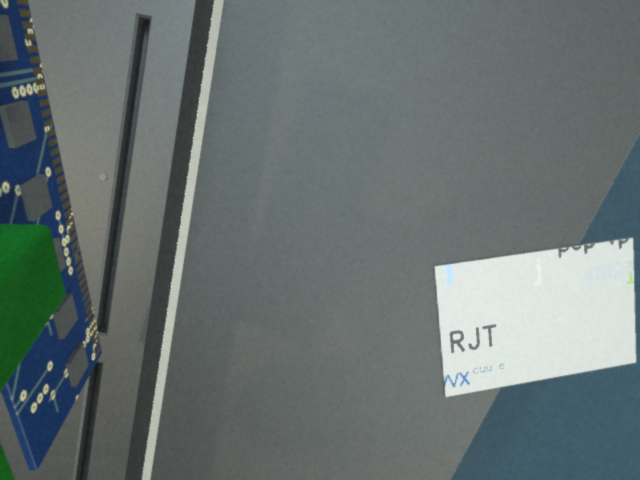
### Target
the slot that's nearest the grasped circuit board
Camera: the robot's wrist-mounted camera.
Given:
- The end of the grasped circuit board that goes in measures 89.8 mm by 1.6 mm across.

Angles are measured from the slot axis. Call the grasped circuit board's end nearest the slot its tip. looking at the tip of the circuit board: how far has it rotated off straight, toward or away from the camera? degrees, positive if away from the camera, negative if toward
+3.9°
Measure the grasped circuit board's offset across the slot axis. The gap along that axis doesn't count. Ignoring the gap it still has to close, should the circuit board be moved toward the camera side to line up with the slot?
Yes
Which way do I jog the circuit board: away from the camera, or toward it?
toward
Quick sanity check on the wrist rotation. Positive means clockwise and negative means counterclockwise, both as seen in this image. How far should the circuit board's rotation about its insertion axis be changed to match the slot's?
8.4°
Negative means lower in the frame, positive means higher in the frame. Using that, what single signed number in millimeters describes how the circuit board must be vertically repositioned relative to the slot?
+5.1 mm
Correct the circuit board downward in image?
No
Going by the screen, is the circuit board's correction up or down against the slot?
The correction is up on the screen.
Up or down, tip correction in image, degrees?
Down 20.3°
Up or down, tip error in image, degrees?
Up 20.3°
